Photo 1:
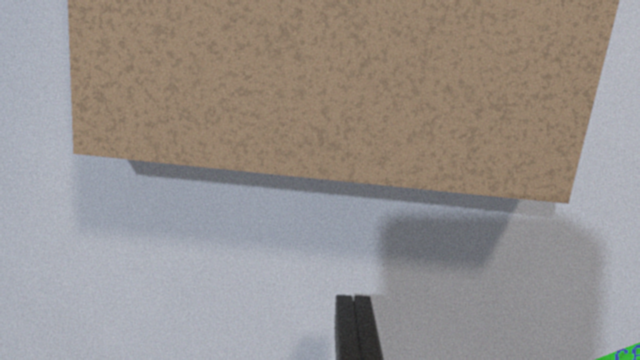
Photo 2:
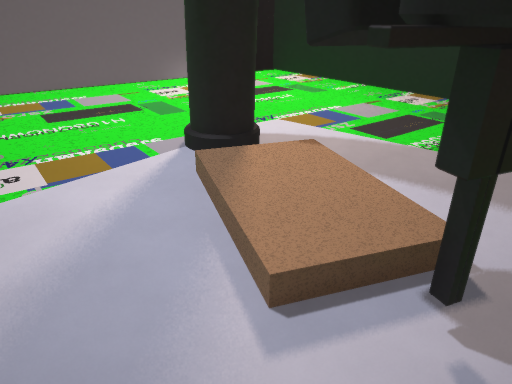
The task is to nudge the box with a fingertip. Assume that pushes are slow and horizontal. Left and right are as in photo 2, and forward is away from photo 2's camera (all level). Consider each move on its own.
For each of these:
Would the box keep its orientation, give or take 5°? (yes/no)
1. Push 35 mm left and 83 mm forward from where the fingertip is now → yes
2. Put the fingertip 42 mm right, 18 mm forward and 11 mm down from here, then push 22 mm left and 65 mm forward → no
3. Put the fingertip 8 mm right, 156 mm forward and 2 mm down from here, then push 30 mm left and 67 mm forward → yes
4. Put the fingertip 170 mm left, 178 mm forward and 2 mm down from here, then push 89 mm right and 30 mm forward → no
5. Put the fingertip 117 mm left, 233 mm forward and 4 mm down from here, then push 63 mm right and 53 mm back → no
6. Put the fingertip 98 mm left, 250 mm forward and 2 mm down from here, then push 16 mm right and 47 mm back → yes
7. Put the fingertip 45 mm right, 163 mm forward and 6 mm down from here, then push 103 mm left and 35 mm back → yes
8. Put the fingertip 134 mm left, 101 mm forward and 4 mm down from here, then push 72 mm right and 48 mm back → no
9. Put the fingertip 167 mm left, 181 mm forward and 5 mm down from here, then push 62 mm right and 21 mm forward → no
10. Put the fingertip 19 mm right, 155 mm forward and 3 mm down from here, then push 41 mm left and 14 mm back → yes
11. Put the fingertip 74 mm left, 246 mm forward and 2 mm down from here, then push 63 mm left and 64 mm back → no
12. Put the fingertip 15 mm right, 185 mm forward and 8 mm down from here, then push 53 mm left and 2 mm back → no
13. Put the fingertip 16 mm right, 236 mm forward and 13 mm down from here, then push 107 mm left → no
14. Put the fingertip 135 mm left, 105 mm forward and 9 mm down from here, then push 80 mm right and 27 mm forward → yes
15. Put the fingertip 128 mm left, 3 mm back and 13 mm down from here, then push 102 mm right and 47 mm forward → no
